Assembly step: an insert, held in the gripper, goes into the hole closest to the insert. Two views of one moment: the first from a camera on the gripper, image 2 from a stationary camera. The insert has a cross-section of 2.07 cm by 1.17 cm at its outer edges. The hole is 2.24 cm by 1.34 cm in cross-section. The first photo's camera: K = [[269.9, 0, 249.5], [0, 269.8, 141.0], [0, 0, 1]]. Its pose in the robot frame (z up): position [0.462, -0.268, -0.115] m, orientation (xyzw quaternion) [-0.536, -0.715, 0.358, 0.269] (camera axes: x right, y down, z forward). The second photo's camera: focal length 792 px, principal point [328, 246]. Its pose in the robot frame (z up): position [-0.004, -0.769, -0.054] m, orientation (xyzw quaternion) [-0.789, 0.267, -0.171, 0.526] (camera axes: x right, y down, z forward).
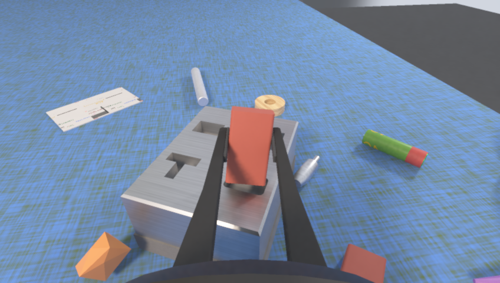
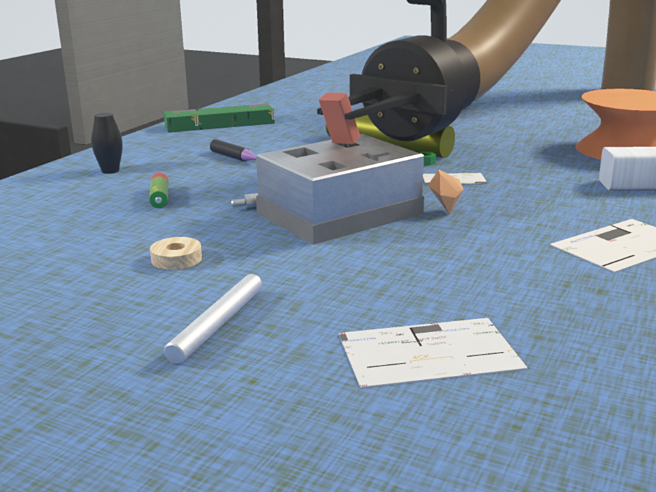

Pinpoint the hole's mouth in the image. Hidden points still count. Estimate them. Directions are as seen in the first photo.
[245, 182]

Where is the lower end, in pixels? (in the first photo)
[245, 179]

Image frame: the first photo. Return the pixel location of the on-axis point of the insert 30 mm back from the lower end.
[251, 124]

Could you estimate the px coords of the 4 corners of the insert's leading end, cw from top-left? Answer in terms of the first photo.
[226, 173], [264, 176], [265, 186], [225, 182]

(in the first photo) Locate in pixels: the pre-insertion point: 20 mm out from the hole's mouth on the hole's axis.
[245, 153]

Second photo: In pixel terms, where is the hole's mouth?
[345, 143]

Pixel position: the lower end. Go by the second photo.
[346, 139]

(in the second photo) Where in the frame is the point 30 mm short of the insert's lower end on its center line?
[335, 105]

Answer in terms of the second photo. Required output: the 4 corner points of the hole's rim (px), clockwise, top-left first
[330, 141], [343, 138], [361, 145], [347, 147]

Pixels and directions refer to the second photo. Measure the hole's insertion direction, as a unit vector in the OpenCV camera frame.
[0.01, 0.92, 0.39]

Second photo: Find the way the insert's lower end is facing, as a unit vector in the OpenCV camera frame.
[0.29, 0.78, 0.55]

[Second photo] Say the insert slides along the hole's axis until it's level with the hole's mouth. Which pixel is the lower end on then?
[346, 143]

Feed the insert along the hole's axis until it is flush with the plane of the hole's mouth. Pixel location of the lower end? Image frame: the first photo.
[245, 183]

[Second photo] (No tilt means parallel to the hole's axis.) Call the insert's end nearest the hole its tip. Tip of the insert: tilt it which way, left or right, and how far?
16° to the left

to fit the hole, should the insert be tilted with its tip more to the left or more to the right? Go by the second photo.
left

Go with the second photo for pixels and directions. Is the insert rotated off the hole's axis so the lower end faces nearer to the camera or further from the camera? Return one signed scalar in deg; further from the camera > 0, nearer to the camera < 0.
12

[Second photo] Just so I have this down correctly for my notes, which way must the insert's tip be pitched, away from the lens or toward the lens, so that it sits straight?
Toward

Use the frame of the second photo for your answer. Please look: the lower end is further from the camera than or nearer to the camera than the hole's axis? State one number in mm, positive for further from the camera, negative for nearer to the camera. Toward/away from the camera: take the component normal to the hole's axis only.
0.5

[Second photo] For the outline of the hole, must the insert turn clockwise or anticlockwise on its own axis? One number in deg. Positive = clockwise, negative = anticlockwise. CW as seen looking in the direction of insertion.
18
